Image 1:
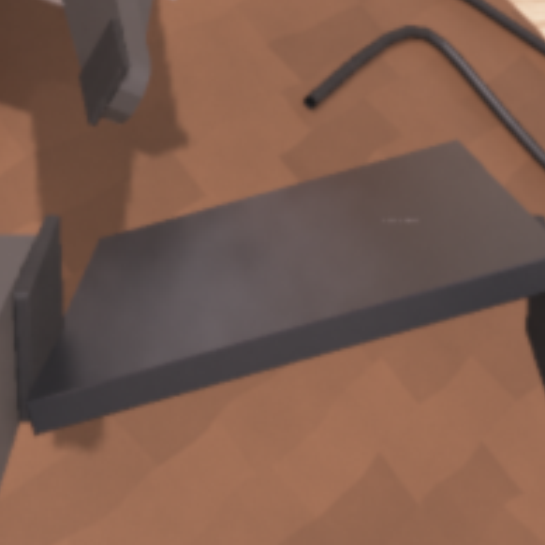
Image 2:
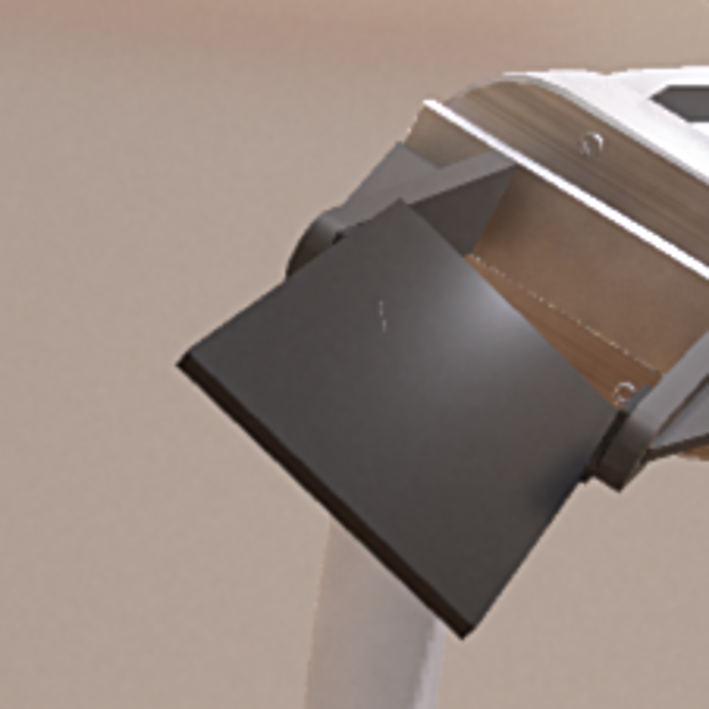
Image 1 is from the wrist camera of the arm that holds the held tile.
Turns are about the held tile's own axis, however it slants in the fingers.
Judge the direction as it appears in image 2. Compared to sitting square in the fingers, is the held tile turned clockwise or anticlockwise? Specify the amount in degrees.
15 degrees clockwise
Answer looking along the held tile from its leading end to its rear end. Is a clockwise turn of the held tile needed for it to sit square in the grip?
No
